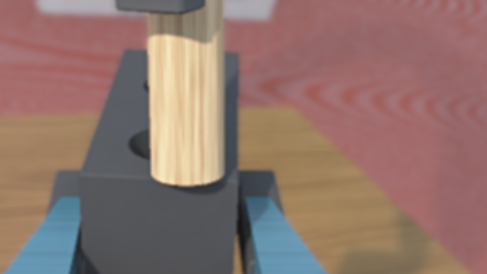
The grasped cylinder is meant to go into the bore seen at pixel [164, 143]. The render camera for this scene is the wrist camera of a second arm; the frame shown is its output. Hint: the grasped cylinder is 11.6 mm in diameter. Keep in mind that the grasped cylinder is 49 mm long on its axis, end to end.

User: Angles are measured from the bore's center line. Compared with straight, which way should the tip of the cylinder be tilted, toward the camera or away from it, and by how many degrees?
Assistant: Away from the camera, 10.4°
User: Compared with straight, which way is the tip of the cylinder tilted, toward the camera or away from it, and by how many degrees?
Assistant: Toward the camera, 10.4°
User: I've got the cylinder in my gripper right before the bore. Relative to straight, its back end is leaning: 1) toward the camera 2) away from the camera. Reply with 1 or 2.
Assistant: 2
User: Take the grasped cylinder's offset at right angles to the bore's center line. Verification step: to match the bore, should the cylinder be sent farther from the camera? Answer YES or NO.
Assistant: YES
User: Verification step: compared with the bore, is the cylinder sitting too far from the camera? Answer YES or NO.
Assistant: NO
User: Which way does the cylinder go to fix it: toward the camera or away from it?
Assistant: Away from the camera, 12 mm.
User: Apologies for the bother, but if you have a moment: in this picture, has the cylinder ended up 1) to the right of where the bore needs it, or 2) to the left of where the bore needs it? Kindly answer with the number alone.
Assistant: 1
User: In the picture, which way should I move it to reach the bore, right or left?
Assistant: left
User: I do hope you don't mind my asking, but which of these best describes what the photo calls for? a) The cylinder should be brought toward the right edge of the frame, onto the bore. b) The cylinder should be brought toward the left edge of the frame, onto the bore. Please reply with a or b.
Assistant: b
